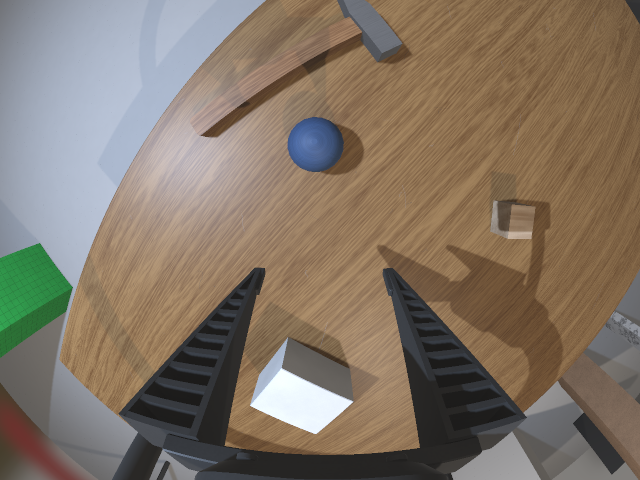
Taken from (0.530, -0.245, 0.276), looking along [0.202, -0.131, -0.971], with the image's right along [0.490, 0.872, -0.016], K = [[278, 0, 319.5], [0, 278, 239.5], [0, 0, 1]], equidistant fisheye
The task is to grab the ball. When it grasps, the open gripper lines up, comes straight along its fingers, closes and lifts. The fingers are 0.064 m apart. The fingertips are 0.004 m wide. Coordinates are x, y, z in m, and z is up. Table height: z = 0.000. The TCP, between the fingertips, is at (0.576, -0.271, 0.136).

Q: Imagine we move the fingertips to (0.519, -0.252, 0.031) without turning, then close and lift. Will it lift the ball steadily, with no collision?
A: No.

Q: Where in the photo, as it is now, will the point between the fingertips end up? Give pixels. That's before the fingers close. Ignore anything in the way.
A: (311, 165)

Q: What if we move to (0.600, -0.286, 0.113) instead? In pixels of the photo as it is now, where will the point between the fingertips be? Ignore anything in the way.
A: (321, 300)

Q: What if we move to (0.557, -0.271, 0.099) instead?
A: (310, 228)
